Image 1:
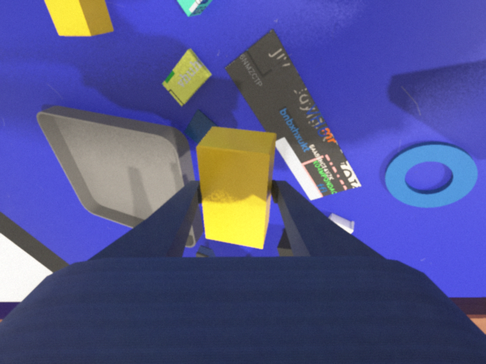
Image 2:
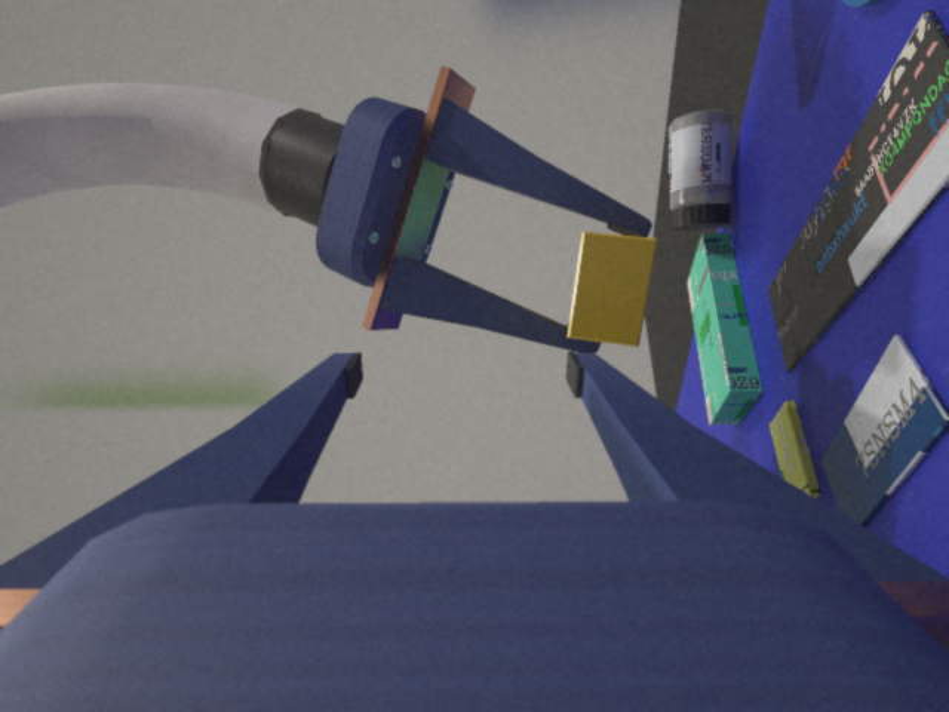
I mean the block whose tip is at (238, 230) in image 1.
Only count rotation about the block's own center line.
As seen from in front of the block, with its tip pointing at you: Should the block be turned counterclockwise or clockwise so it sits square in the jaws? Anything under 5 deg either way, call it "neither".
clockwise
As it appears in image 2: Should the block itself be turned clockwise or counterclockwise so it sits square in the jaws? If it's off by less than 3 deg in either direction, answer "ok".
clockwise
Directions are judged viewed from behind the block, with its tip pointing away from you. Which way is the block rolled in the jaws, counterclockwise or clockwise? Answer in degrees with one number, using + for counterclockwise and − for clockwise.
-14
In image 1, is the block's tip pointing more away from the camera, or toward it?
away
